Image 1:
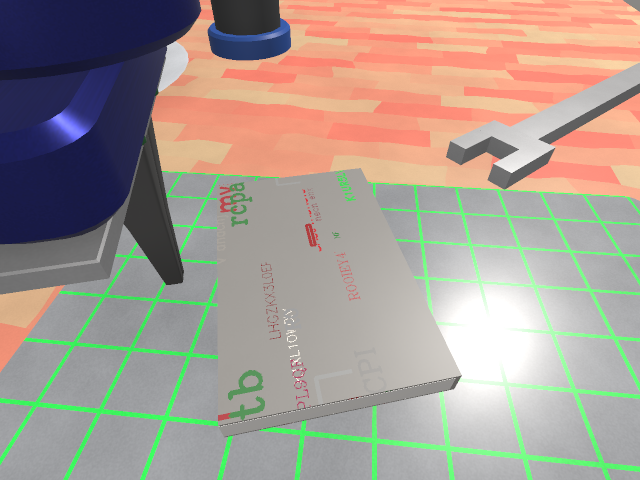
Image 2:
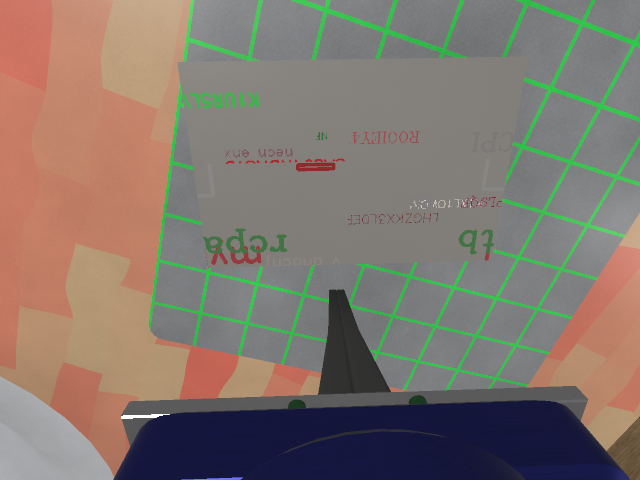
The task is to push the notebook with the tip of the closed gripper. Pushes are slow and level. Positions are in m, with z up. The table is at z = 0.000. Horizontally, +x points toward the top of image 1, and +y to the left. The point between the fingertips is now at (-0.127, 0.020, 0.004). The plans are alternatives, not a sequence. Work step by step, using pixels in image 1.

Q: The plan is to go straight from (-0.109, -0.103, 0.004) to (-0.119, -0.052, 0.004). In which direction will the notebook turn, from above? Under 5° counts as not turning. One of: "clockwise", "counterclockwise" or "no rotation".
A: Center of mass: (311, 266)
Path: (429, 250) to (327, 265)
The line of the push goes through the center of mass.
That leaves almost no lever to turn it.
Answer: no rotation

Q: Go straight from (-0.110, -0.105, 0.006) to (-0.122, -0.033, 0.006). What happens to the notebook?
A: Center of mass: (311, 266)
Path: (433, 249) to (287, 268)
Looking along the push, its line passes 0.001 m right of the center of mass.
That leaves almost no lever to turn it.
Answer: It slides along with almost no turn.
